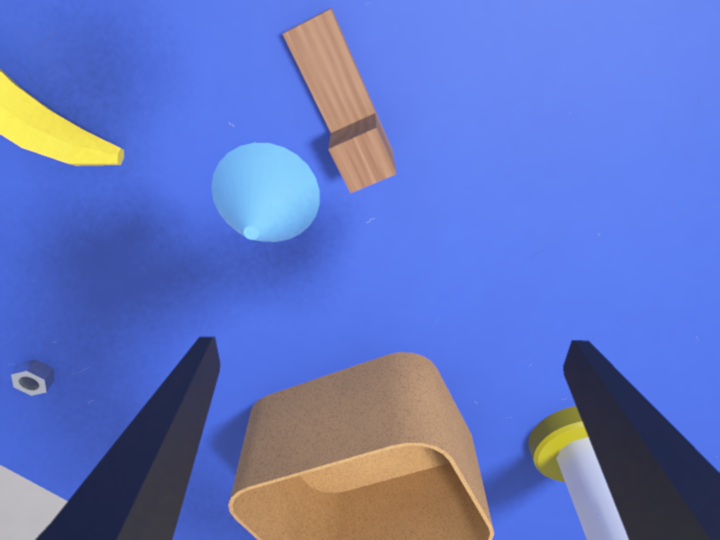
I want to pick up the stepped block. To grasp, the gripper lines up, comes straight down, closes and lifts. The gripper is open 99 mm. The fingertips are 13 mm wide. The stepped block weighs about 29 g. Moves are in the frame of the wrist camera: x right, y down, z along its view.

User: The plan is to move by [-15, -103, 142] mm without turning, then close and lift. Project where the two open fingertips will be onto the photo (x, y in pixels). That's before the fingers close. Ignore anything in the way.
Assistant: [264, 130] and [435, 132]

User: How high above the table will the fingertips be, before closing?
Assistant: 17 mm

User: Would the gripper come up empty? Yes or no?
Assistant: No
